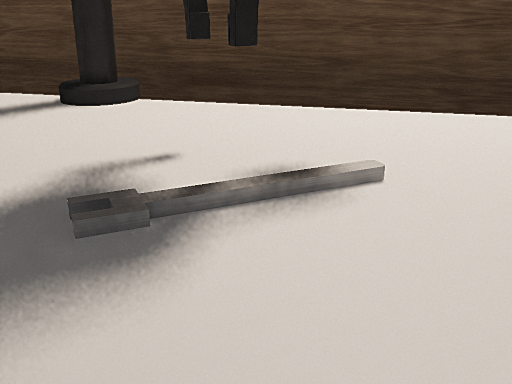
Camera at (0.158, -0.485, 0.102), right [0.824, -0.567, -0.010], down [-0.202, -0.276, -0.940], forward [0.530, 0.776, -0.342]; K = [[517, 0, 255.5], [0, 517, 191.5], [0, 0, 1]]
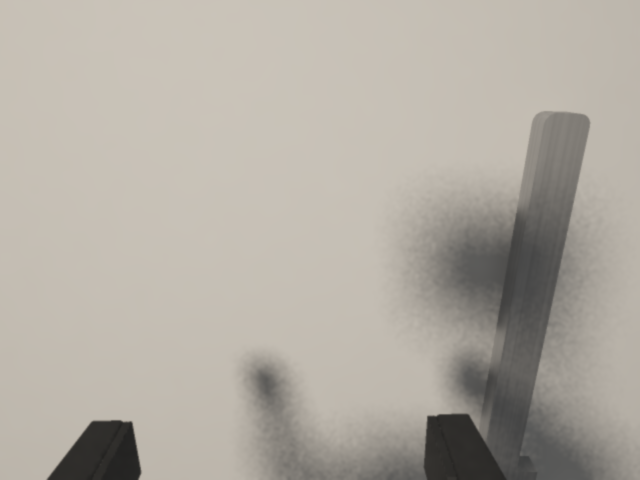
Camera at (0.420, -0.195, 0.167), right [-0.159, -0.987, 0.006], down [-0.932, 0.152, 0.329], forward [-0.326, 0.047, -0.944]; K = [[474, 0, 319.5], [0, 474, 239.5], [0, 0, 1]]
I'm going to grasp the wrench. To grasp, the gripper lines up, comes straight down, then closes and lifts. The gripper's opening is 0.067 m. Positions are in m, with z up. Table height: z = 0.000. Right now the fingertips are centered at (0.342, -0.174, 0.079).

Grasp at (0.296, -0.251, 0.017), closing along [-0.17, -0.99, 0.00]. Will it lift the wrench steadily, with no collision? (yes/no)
no
